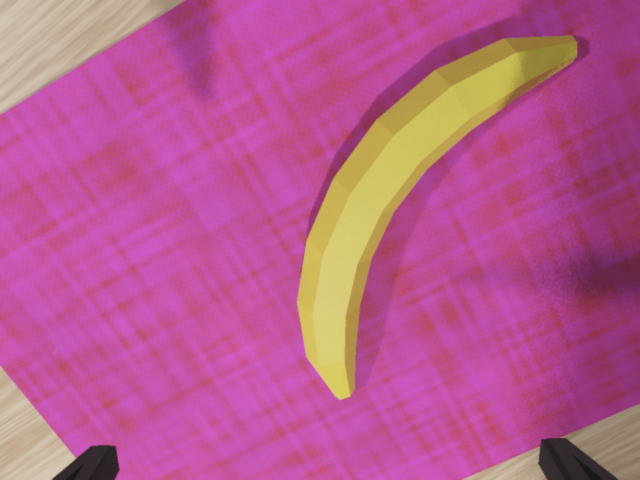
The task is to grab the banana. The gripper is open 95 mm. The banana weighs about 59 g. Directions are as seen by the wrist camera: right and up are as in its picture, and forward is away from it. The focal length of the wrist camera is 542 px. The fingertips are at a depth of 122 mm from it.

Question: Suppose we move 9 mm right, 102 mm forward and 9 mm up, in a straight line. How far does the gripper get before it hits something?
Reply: All the way
